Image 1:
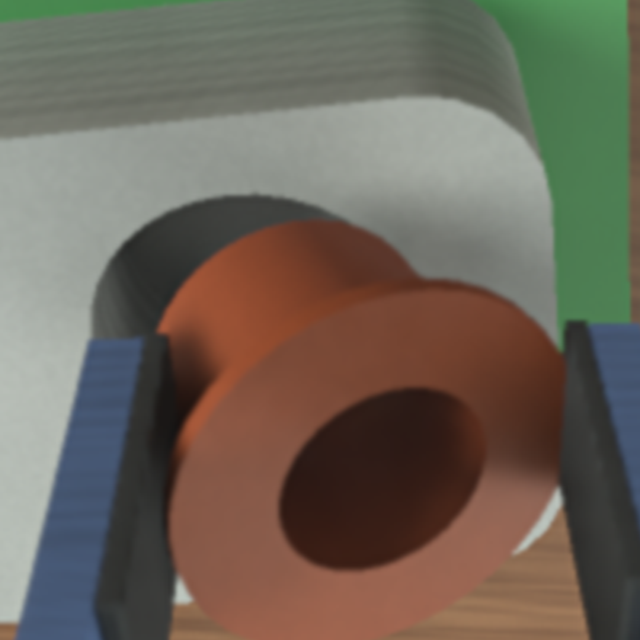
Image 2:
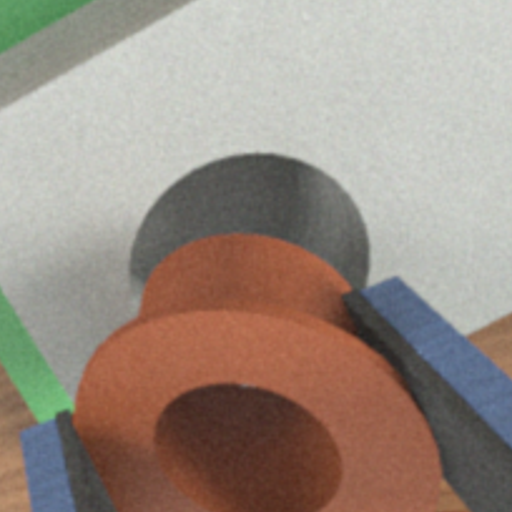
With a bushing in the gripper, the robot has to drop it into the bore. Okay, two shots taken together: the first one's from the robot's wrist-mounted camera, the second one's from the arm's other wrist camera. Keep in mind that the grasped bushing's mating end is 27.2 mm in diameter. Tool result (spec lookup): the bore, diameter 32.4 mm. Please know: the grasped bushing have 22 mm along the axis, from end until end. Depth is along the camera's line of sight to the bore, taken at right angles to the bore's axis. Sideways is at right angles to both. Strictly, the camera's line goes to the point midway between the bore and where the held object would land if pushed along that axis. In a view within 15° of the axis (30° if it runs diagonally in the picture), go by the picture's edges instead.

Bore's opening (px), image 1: (257, 337)
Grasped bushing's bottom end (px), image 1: (293, 349)
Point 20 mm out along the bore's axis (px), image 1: (247, 467)
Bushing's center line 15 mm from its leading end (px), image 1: (355, 438)
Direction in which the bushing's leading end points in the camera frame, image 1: [-0.46, -0.55, 0.70]
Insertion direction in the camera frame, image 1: [-0.09, -0.62, 0.78]
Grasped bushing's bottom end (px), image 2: (249, 326)
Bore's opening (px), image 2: (249, 267)
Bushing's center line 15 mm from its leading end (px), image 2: (246, 411)
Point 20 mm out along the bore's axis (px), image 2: (312, 349)
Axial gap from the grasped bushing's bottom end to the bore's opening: 7 mm
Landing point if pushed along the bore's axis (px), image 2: (231, 299)
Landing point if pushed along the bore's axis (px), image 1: (294, 308)

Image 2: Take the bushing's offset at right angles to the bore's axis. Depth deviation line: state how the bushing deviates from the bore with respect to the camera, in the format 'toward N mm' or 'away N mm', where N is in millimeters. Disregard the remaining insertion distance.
away 2 mm

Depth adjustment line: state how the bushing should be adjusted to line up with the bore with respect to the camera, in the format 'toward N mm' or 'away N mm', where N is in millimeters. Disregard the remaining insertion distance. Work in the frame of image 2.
toward 2 mm

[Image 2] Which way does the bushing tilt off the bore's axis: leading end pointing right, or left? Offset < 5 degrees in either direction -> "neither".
Right

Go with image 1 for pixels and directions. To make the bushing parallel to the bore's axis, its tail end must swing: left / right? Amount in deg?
Left, 22 degrees
